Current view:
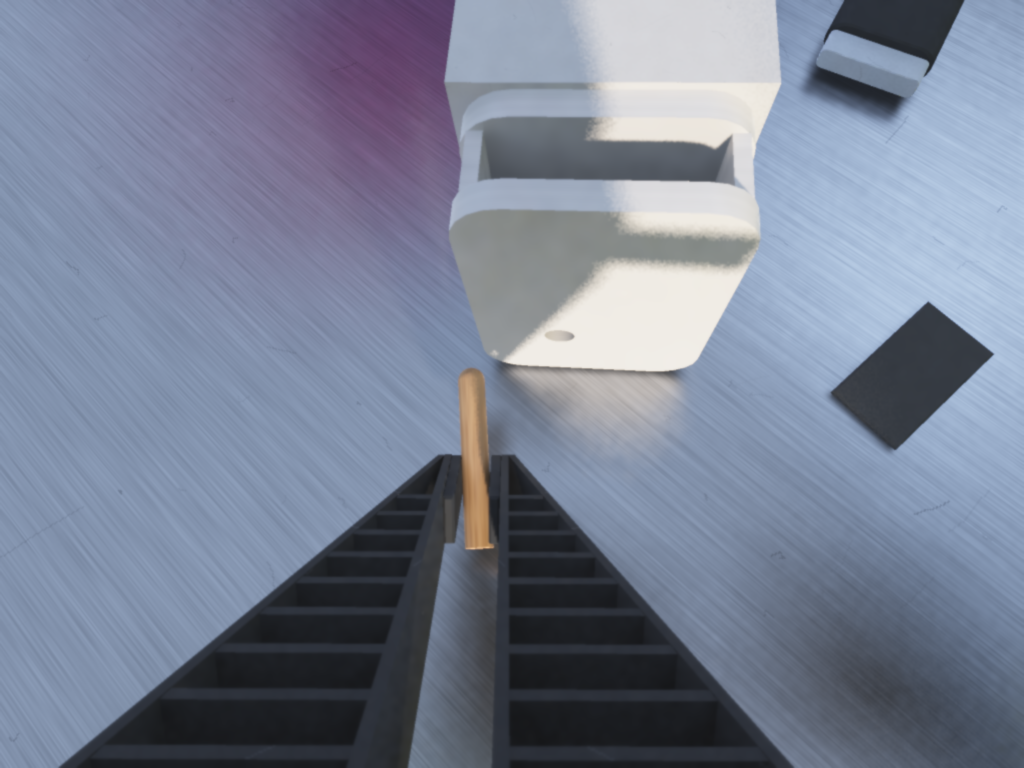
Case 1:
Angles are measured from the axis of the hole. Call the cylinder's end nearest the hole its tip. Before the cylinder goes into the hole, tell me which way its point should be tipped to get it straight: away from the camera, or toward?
Away

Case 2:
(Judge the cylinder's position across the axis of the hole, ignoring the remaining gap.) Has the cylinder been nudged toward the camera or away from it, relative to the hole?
Away from it

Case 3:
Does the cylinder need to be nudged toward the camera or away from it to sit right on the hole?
Toward it

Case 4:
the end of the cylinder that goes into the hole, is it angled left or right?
left

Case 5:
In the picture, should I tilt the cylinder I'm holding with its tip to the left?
No

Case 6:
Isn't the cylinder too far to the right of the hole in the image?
No
